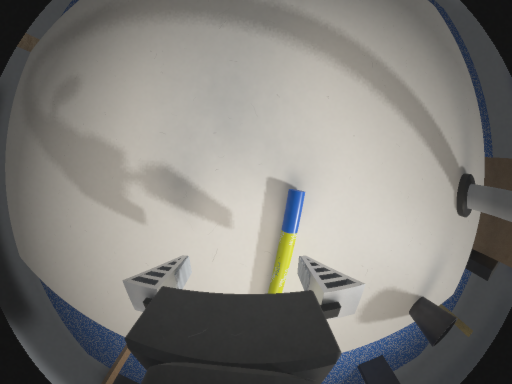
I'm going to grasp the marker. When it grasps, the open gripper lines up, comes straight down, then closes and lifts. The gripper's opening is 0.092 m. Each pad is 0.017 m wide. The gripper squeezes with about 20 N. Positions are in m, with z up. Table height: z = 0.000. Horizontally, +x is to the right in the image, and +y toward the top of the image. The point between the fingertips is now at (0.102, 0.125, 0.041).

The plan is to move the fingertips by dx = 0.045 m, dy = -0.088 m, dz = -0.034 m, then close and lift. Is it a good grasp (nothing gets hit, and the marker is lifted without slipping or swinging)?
No

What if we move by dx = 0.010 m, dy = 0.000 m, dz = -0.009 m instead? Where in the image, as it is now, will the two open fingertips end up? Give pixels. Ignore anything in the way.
(204, 260) and (306, 259)

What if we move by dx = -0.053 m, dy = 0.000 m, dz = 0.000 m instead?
(141, 257) and (234, 266)
